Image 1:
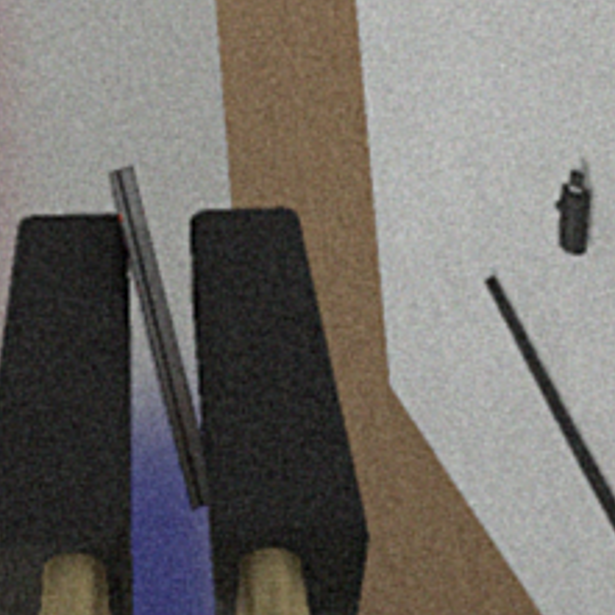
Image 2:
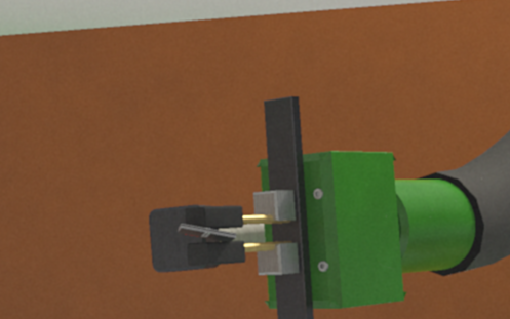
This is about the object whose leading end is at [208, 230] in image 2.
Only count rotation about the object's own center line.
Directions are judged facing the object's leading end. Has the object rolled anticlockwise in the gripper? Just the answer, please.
No

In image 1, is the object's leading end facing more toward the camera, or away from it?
Away

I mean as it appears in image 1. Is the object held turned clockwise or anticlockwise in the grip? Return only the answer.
Anticlockwise

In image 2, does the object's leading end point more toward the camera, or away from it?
Toward
